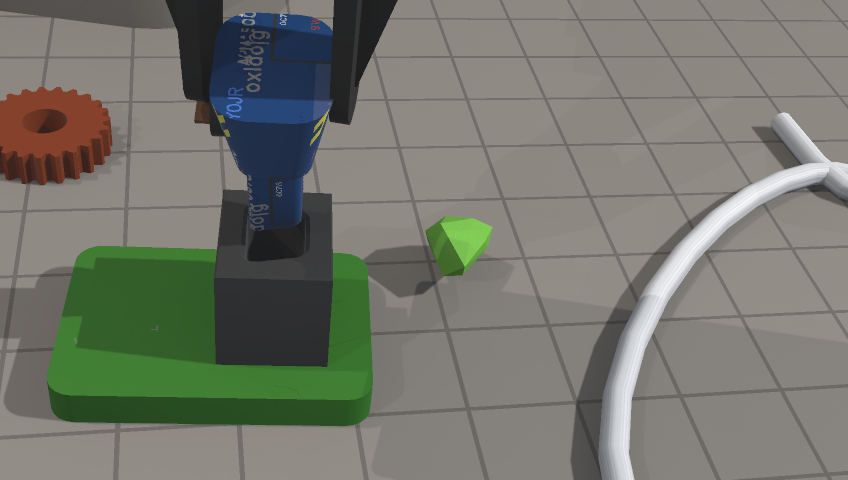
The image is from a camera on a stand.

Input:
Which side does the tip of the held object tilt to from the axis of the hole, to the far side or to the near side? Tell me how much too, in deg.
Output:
Far side, 14 deg
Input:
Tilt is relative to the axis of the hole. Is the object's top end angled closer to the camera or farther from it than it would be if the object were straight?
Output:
It's angled closer to the camera.
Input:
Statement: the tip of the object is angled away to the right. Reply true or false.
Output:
true
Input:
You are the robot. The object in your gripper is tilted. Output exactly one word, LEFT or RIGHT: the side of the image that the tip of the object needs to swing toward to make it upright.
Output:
LEFT
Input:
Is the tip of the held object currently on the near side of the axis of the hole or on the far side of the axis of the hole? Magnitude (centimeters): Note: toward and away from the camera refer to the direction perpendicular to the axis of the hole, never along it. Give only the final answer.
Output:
Far side, 0.2 cm
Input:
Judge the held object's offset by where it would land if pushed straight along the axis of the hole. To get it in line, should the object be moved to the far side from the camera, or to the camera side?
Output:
To the camera side, 2 mm.
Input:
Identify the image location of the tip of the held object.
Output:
[277, 202]
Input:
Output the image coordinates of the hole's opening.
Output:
[276, 232]
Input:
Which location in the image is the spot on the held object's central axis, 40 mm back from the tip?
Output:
[274, 71]
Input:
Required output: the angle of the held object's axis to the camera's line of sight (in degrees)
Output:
38 deg
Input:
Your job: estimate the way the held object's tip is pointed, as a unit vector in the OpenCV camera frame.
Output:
[-0.09, 0.59, 0.80]
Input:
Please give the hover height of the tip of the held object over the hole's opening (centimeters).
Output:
0.7 cm
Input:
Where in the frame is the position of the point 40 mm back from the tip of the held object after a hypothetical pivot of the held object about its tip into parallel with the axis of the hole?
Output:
[281, 40]
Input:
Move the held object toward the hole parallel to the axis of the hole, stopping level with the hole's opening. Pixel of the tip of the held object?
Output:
[276, 227]
